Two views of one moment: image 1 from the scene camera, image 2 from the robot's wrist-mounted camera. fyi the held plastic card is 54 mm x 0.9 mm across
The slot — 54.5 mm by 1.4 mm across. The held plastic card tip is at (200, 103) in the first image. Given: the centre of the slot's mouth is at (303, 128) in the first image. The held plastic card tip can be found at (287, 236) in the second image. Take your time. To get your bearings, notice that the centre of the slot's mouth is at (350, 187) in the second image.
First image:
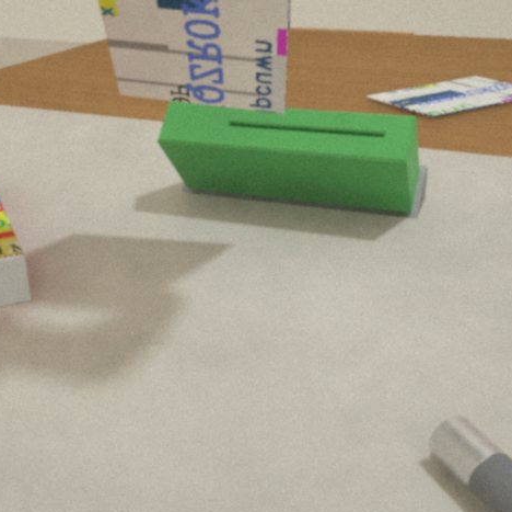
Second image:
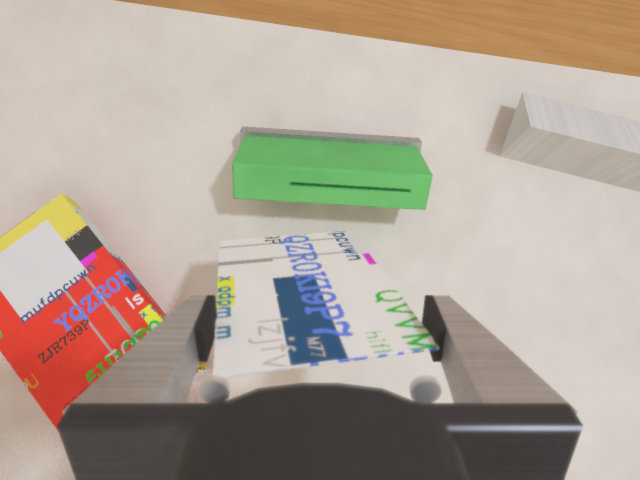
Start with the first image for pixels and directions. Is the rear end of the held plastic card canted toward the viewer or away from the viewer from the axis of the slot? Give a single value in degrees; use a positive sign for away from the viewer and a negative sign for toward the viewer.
3
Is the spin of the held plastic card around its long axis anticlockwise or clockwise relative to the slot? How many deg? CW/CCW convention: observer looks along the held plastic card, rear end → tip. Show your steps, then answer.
Across its tip, its midline runs from (124, 94) to (279, 112)
Matched to the slot, that would run from (126, 90) to (278, 116)
So it's rolled about 4° anticlockwise
Answer: anticlockwise, 4°
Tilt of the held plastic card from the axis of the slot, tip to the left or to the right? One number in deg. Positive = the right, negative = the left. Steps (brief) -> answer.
Tip at (200, 103)
30 mm back along its center line: (193, 33)
If it were straight, that would be at (171, 46)
The difference has a component of 25.3 px to the right
At about 3.51 px/mm, that's 25.3 / 3.51 = 7.2 mm
Its rear end leans asin(7.2 / 30) = 14° that way, so its tip points to the left
Answer: -14
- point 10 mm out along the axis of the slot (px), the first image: (298, 113)
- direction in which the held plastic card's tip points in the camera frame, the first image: [0.11, 0.49, 0.87]
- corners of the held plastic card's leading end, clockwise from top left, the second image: (223, 240), (348, 230), (348, 232), (223, 242)
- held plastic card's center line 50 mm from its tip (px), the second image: (306, 292)
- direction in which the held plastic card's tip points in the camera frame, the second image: [-0.18, -0.35, 0.92]
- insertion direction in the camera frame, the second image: [0.00, -0.51, 0.86]
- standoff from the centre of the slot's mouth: 29.3 mm
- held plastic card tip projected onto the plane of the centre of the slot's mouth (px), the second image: (291, 204)
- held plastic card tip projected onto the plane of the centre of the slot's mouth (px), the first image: (223, 148)
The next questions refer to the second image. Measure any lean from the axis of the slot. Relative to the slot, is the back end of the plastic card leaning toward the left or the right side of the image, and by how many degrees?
Toward the right side, 11 degrees
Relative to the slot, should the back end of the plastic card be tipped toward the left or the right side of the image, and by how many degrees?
Toward the left side, 11 degrees
